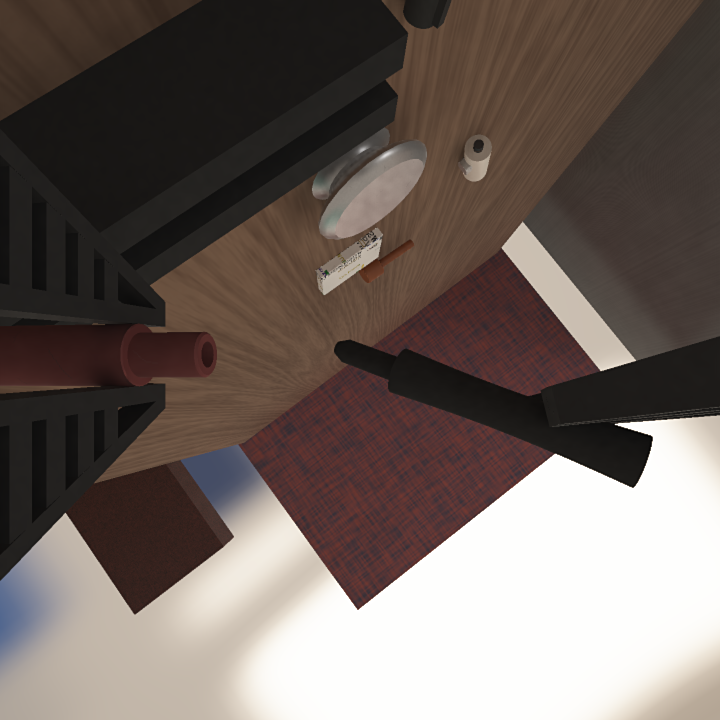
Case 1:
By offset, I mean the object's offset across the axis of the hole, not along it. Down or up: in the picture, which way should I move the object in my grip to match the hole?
down

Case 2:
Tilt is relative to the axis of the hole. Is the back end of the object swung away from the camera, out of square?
No

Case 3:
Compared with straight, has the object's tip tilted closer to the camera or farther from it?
Farther from the camera.

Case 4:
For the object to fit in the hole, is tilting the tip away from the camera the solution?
No

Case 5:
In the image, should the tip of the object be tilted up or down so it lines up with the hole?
down
